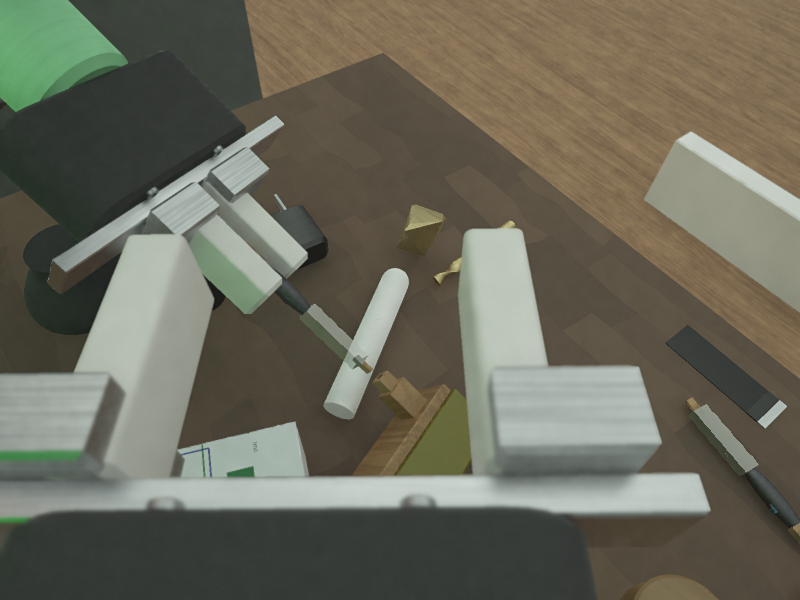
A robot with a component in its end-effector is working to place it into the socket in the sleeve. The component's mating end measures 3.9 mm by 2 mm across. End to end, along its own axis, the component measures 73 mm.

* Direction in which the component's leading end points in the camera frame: [0.69, 0.70, 0.21]
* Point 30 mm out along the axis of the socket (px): (328, 326)
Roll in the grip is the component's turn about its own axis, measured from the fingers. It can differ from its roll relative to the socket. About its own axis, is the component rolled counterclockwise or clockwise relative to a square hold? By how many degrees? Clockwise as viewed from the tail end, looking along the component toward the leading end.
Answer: Hard to tell from this view: probably between 30° clockwise and 21° counterclockwise. A closer look or another angle would help.
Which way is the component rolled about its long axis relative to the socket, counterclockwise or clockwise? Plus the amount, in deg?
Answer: Hard to tell from this view: probably between 21° clockwise and 29° counterclockwise. I'd look again from closer, or from another side.
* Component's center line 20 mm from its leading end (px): (336, 338)
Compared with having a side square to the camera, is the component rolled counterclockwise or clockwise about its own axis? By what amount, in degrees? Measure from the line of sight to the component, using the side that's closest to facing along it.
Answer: Hard to tell from this view: probably between 22° counterclockwise and 72° counterclockwise. A closer look or another angle would help.
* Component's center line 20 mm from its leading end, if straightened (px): (335, 338)
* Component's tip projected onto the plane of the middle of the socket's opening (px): (376, 377)
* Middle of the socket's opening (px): (379, 376)
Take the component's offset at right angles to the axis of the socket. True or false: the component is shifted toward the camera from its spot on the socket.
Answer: False
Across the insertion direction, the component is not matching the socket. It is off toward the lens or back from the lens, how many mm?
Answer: Back from the lens, 3 mm.
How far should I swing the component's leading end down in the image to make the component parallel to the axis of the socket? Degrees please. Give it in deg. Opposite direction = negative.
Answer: 0
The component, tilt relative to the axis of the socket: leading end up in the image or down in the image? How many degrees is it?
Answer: 0°
